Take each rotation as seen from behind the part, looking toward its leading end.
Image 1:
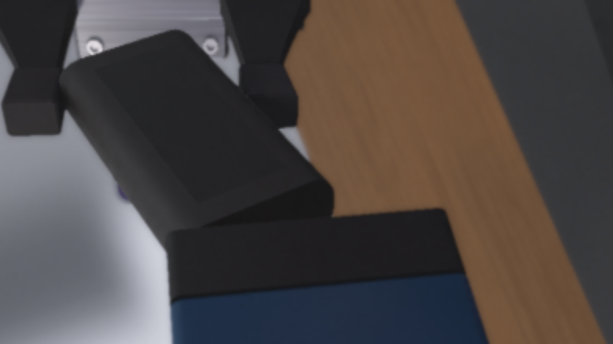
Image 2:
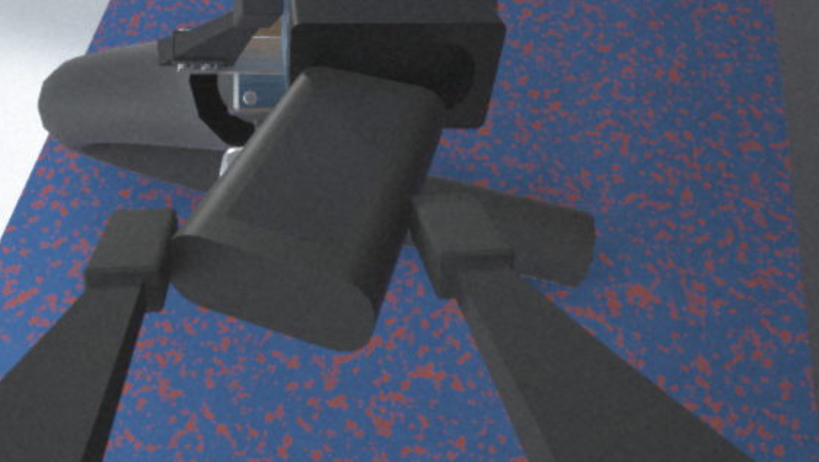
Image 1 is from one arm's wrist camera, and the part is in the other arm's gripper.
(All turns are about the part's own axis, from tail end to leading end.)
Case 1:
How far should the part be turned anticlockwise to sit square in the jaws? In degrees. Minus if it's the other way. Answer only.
+5.4

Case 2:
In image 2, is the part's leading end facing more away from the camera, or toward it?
away
